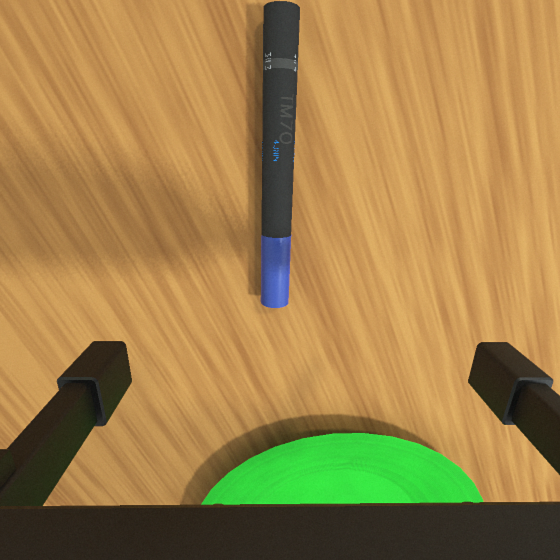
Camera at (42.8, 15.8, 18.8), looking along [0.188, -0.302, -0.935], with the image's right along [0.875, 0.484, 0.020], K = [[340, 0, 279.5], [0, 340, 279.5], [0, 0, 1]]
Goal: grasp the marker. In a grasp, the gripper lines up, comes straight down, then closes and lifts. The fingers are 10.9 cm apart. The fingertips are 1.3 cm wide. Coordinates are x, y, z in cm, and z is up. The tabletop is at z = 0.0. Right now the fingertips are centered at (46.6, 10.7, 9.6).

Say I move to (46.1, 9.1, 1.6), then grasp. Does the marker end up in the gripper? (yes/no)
no
